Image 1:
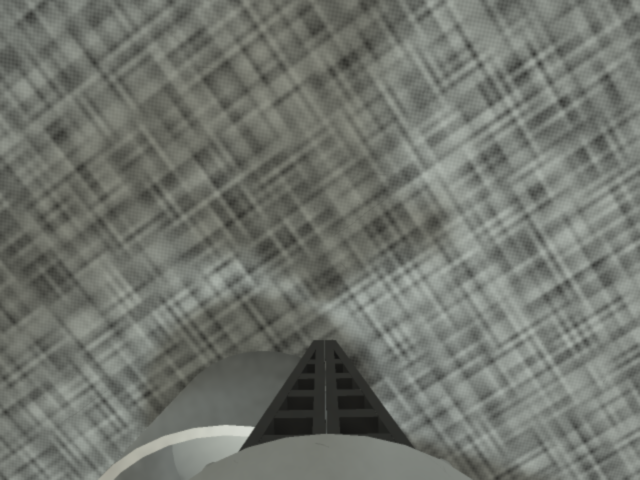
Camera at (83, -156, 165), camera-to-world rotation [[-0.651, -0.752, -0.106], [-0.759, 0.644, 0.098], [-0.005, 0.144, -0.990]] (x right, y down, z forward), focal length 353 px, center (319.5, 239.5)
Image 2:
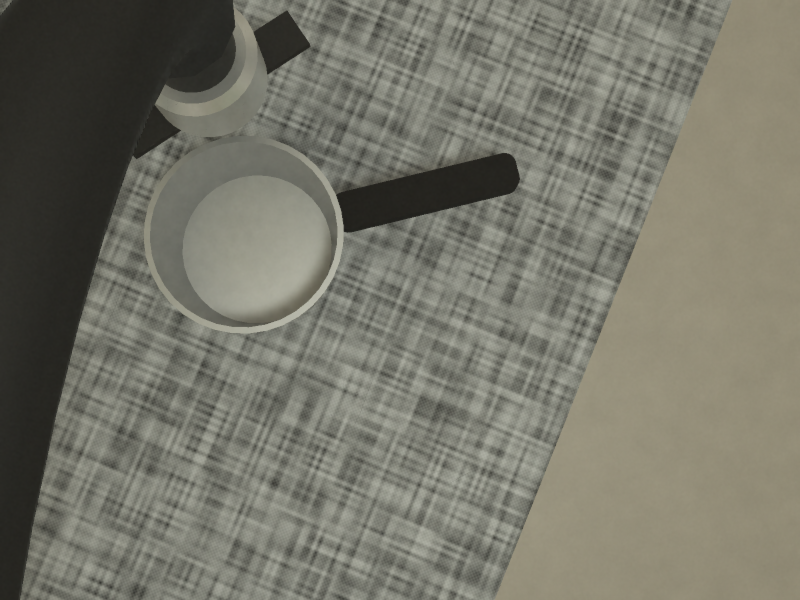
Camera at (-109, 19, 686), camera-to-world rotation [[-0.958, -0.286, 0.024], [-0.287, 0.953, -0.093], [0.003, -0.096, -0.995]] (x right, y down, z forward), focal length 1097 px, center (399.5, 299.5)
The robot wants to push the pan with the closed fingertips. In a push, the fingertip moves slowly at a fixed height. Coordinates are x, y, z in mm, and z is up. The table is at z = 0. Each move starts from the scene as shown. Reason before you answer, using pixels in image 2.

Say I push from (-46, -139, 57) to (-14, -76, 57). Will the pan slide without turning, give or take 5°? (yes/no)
Center of mass: (264, 240)
Path: (370, 115) to (286, 200)
Looking along the push, its line passes 1 mm right of the center of mass.
That leaves almost no lever to turn it.
Answer: yes

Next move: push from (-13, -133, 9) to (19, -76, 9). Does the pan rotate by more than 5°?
Center of mass: (264, 240)
Path: (320, 130) to (244, 201)
Looking along the push, its line passes 30 mm right of the center of mass.
Pushing on the right turns it counterclockwise.
Answer: Yes.

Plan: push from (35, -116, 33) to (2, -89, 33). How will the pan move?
Center of mass: (264, 240)
Path: (234, 123) to (272, 181)
Looking along the push, its line passes 24 mm left of the center of mass.
Pushing on the left turns it clockwise.
Answer: It slides, and turns clockwise by about 10° (seen from above).

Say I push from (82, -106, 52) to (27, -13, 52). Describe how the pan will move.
Center of mass: (264, 240)
Path: (148, 108) to (188, 284)
Looking along the push, its line passes 46 mm right of the center of mass.
Pushing on the right turns it counterclockwise.
Answer: It slides, and turns counterclockwise by about 40° (seen from above).

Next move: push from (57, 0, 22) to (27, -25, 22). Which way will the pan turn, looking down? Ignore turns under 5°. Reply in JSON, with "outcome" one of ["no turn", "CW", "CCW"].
Center of mass: (264, 240)
Path: (144, 297) to (203, 272)
Looking along the push, its line passes 2 mm right of the center of mass.
That leaves almost no lever to turn it.
Answer: {"outcome": "no turn"}

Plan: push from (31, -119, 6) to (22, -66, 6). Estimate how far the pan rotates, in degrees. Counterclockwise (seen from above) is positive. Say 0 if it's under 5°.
Center of mass: (264, 240)
Path: (247, 132) to (235, 215)
Looking along the push, its line passes 23 mm right of the center of mass.
Pushing on the right turns it counterclockwise.
Answer: 27
